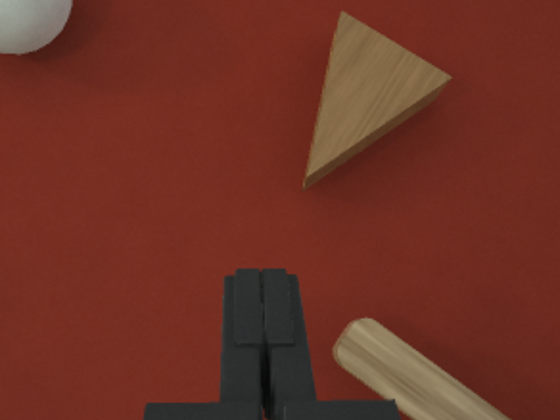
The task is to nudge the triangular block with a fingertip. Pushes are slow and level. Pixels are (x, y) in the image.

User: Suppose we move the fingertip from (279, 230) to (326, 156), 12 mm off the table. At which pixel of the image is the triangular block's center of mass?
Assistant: (361, 98)

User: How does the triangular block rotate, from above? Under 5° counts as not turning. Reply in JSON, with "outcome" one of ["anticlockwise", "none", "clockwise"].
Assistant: {"outcome": "none"}
